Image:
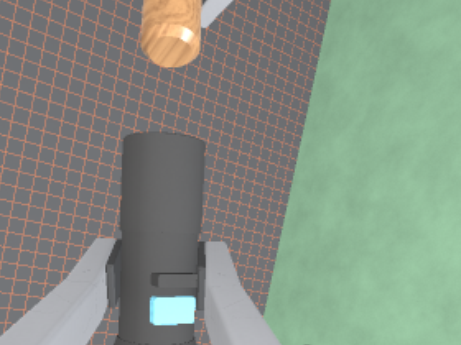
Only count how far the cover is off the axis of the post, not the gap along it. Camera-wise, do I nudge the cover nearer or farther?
farther

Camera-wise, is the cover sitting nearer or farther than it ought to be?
nearer

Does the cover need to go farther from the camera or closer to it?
Farther from the camera, by 1.7 mm.

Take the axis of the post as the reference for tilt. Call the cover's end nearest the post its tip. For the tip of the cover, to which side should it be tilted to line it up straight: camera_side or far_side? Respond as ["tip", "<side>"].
["tip", "far_side"]

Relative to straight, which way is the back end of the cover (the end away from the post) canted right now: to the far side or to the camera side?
Far side
